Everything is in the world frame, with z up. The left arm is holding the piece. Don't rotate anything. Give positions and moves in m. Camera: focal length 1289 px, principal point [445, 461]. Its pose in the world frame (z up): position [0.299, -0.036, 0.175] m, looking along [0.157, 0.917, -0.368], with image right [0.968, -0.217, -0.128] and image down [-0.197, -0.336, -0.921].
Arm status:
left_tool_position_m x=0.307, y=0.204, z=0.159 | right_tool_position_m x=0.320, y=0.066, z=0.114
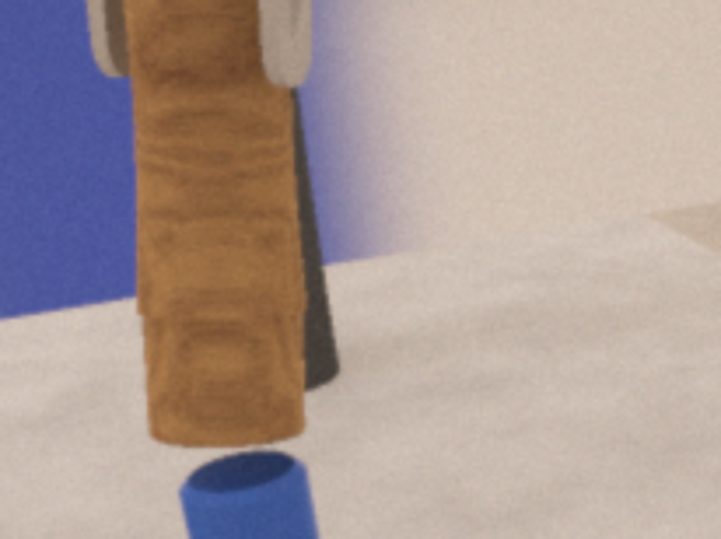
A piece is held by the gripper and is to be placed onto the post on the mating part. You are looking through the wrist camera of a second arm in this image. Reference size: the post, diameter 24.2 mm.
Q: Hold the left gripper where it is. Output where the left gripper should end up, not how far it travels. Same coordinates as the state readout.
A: x=0.307, y=0.204, z=0.159
